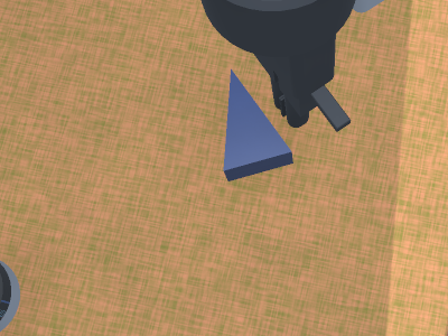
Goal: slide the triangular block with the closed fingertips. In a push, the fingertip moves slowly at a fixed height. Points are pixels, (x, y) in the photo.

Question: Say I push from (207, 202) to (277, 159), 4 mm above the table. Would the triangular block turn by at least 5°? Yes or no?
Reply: Yes
